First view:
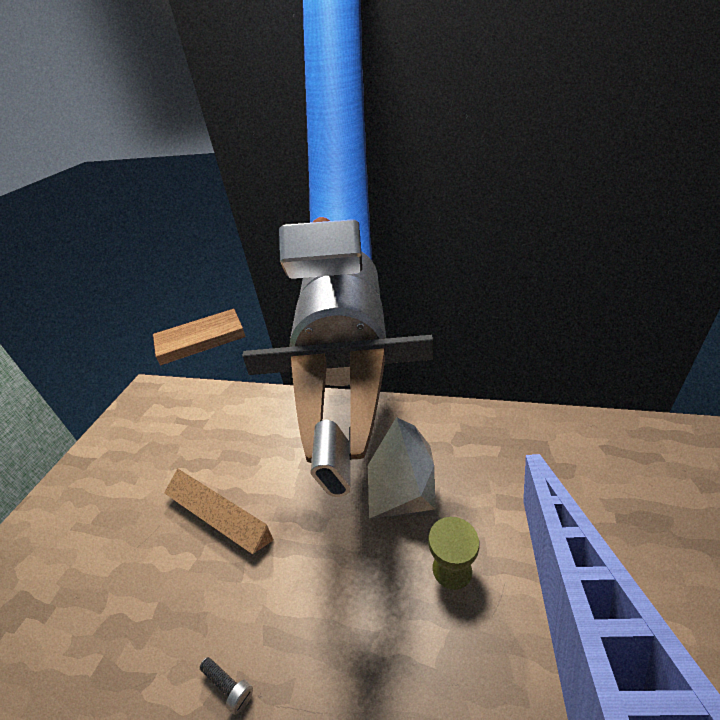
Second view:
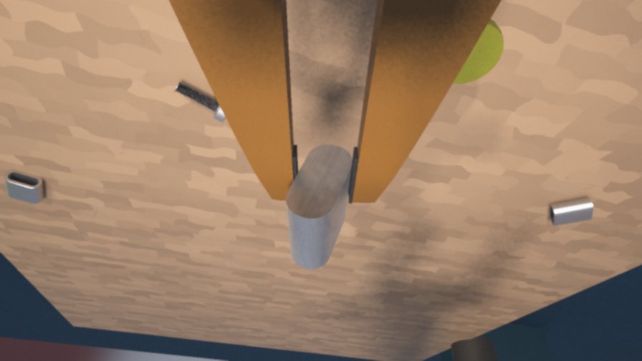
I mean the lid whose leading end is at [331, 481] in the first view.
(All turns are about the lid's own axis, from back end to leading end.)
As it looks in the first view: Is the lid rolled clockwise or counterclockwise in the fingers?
counterclockwise
